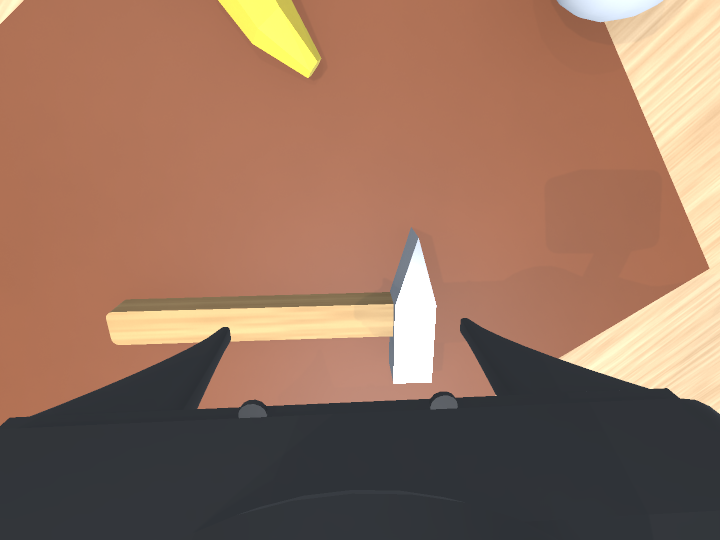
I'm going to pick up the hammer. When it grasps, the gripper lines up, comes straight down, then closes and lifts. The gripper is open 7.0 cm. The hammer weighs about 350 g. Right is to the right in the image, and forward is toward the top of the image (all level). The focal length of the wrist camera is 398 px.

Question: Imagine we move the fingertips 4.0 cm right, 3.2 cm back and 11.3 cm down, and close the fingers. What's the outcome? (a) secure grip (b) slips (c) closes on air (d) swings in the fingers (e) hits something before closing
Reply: a
